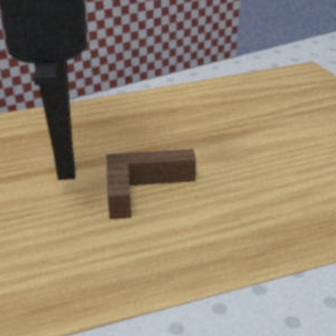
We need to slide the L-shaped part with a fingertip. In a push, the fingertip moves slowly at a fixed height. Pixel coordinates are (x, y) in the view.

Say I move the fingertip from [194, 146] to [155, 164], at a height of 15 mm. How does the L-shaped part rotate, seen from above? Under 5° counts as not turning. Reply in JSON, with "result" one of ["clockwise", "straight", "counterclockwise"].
{"result": "clockwise"}
